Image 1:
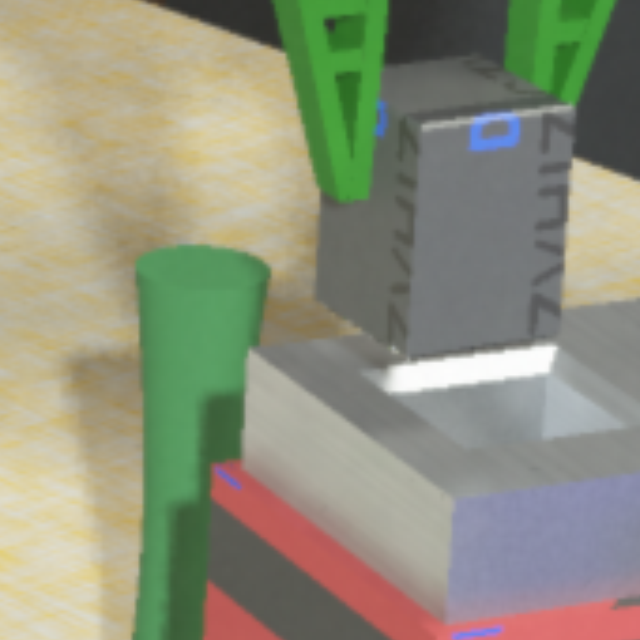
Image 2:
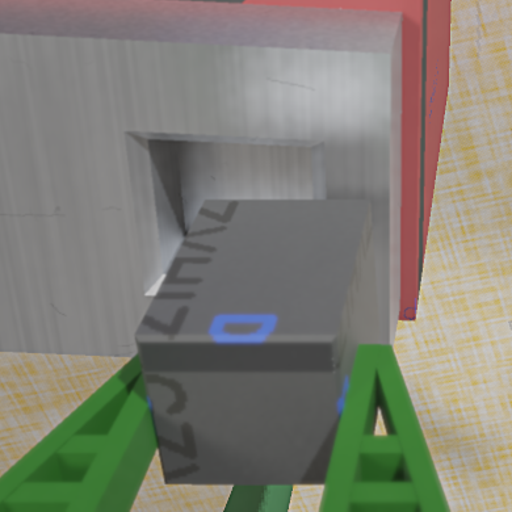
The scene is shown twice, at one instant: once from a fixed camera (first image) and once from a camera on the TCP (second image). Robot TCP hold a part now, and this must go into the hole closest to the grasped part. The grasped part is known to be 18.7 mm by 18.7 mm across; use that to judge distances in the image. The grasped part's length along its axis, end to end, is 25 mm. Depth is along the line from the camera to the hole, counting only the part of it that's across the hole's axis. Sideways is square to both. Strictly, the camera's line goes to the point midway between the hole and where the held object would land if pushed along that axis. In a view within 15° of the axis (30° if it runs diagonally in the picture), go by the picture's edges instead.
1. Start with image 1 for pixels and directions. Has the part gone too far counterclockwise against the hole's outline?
Yes
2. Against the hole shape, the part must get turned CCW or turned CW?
CW
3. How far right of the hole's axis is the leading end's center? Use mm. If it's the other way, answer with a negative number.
-8
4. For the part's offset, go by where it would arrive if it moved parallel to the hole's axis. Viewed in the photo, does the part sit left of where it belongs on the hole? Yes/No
Yes
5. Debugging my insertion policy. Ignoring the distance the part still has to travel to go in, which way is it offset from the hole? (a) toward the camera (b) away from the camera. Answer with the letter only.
a
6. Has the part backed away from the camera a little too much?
No
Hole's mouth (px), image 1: (512, 396)
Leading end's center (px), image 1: (436, 320)
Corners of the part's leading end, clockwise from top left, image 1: (320, 304), (463, 283), (553, 336), (407, 359)
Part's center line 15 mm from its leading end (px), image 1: (444, 184)
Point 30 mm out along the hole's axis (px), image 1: (530, 127)
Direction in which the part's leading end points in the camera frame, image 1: [-0.06, 0.93, 0.36]
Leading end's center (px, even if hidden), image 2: (296, 266)
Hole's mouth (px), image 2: (231, 221)
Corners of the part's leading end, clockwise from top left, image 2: (210, 201), (366, 201), (376, 327), (230, 327)
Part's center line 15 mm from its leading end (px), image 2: (269, 347)
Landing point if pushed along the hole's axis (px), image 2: (311, 221)
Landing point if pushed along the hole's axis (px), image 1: (430, 409)
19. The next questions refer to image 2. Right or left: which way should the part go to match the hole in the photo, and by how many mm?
Left, 9 mm
